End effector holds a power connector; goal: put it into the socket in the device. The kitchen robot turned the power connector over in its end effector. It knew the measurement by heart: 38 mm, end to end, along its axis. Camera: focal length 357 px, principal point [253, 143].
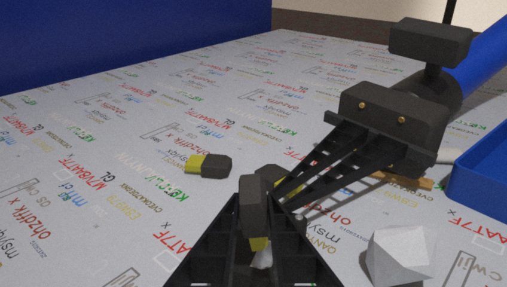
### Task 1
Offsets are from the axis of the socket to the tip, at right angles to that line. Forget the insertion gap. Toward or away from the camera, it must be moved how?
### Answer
Away from the camera
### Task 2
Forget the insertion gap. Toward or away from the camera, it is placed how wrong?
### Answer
Too much toward the camera
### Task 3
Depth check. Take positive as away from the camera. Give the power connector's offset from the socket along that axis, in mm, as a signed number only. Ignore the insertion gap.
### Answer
-2.1
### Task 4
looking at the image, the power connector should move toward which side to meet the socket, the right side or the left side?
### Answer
the right side
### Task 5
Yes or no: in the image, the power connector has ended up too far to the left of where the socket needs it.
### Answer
Yes
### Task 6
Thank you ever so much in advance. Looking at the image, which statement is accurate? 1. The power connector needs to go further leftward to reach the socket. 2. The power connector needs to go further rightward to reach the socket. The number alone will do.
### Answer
2
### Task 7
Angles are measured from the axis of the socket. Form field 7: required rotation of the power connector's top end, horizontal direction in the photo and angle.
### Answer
Right, 6.8°
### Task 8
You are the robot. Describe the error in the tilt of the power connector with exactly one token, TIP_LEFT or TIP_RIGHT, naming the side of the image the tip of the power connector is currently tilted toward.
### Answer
TIP_RIGHT
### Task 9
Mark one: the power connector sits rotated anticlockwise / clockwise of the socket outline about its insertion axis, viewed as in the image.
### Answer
anticlockwise
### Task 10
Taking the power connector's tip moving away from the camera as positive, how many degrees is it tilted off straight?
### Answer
15.7°
